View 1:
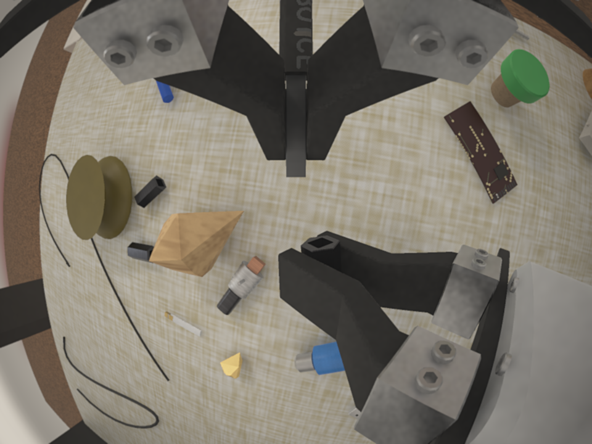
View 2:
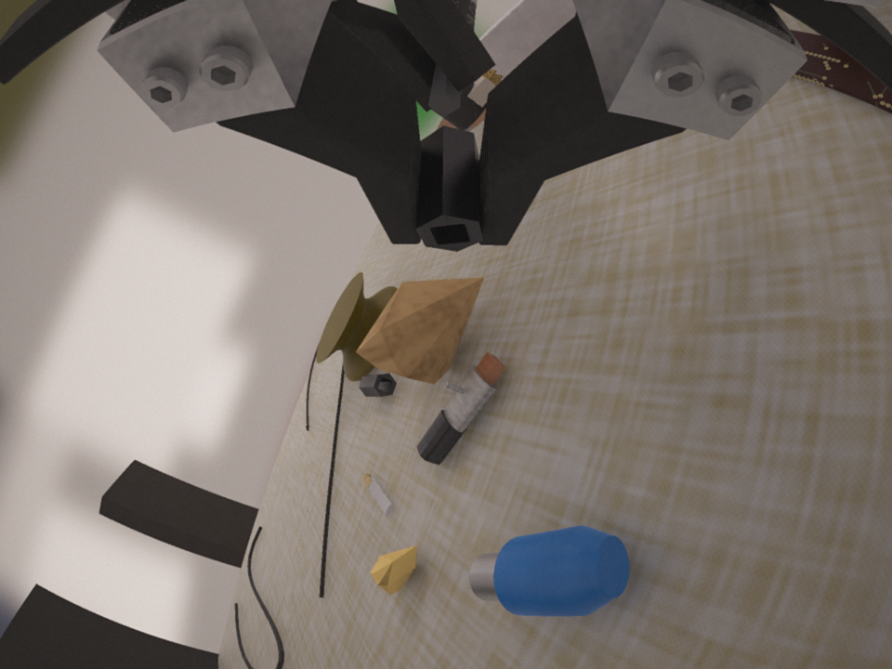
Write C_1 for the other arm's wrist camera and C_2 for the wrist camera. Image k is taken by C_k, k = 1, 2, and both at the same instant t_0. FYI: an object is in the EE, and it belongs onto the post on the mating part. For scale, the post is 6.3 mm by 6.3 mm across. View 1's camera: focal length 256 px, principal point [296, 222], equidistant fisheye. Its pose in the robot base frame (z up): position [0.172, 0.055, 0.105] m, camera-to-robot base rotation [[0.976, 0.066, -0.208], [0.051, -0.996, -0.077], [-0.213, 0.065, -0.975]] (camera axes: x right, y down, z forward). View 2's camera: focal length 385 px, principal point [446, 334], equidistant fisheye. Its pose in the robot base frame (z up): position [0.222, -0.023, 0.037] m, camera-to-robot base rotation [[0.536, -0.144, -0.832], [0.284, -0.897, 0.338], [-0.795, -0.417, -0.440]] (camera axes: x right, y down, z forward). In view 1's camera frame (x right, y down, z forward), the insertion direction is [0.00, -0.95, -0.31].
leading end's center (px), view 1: [320, 242]
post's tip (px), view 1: [296, 175]
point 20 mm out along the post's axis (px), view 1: [296, 232]
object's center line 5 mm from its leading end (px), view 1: [321, 255]
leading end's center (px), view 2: [450, 146]
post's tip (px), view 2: [444, 106]
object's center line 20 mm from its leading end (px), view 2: [450, 216]
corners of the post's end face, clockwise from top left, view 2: [427, 105], [444, 94], [460, 107], [444, 117]
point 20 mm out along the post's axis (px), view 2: [436, 160]
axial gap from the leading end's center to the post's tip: 22.2 mm
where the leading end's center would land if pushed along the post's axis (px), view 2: [457, 85]
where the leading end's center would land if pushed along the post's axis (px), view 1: [322, 177]
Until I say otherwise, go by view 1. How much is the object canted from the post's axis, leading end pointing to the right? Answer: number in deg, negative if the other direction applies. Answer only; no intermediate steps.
-6
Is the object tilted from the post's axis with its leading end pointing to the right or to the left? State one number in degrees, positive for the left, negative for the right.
+6
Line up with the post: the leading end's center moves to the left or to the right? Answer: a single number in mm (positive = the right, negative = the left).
-8.5
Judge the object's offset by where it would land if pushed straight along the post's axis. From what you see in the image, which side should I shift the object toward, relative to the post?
The left
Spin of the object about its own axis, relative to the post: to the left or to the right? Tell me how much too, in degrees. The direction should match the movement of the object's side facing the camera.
right, 32°
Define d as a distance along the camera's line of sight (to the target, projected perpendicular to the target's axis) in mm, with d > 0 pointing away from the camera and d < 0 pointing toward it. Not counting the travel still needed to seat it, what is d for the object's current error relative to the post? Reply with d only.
-3.1
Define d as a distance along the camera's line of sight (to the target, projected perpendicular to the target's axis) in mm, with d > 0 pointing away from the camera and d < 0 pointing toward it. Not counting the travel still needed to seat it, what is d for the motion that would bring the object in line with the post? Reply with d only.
3.1
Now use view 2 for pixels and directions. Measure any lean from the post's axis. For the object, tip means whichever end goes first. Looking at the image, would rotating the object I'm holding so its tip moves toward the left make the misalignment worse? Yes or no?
Yes
